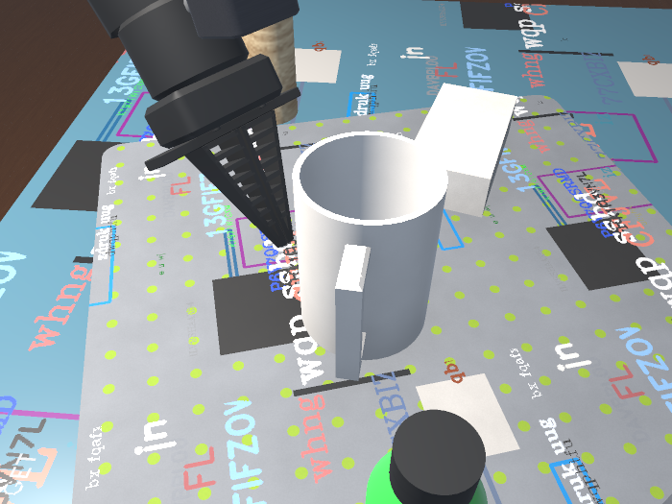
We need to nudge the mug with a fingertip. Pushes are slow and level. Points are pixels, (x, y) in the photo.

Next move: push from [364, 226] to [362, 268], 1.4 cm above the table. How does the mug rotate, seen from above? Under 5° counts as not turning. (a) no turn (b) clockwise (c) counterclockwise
a
